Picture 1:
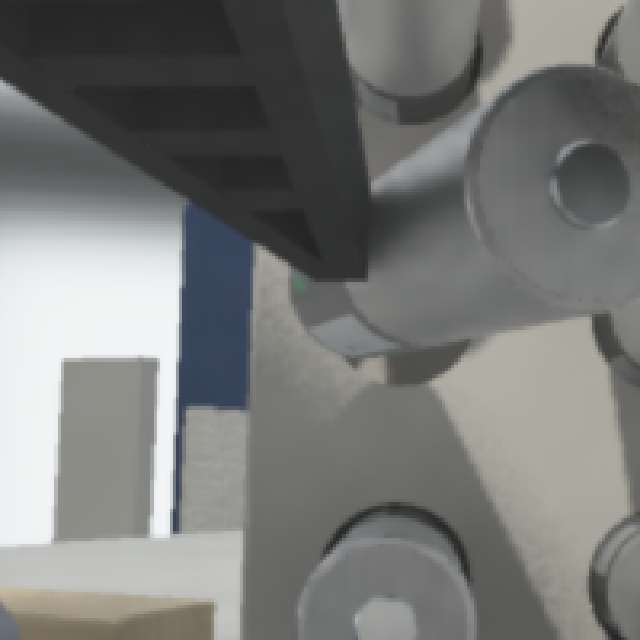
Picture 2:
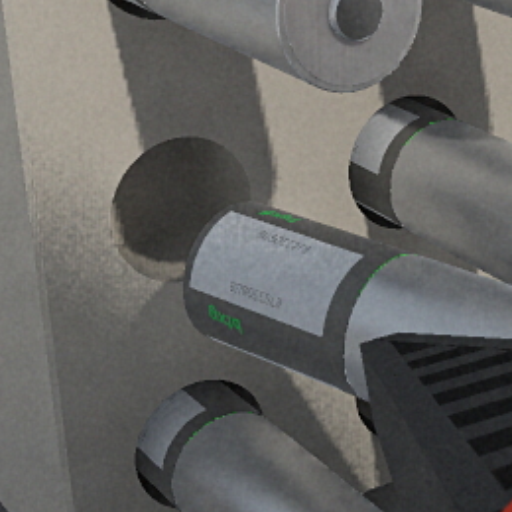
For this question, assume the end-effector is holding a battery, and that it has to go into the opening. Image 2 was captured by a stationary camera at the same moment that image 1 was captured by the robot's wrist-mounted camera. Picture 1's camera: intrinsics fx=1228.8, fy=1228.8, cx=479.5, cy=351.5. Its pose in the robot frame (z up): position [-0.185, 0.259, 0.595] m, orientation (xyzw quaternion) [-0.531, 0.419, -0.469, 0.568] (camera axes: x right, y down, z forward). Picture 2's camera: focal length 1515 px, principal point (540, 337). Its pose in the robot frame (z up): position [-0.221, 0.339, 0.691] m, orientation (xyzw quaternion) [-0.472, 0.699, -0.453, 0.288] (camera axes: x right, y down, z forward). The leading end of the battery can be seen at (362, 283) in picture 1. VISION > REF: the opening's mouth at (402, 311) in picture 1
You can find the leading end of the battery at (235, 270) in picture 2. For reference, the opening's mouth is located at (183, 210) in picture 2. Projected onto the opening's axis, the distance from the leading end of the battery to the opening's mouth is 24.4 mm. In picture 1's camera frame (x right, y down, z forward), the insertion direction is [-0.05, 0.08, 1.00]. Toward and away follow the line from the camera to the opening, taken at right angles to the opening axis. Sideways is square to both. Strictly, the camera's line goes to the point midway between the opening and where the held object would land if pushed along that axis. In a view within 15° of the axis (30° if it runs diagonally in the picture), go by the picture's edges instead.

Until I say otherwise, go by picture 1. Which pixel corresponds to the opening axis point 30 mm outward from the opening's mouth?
(399, 281)
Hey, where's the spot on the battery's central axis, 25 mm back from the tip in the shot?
(423, 257)
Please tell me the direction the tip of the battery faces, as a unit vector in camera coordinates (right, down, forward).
[-0.34, 0.06, 0.94]
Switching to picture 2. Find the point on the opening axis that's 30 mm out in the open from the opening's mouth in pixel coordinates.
(288, 279)
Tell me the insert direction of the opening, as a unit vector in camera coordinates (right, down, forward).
[-0.61, -0.35, 0.71]
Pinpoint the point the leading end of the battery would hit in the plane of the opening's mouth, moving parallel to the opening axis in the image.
(152, 214)
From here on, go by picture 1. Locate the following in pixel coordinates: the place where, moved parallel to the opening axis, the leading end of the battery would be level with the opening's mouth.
(370, 308)
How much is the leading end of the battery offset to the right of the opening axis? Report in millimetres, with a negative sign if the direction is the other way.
-4.5
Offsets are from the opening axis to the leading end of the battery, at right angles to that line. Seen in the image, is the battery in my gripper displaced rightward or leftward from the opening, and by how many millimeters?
Leftward, 4.5 mm
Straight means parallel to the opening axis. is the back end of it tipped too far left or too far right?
right
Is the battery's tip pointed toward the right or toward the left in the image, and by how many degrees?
Toward the left, 17°
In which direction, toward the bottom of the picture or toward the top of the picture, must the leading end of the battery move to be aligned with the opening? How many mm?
0.5 mm down
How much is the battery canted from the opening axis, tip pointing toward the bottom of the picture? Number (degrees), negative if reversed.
-1
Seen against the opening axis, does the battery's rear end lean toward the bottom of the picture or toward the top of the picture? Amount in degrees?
1° down
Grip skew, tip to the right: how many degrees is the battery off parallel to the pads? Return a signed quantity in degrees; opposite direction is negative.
-21
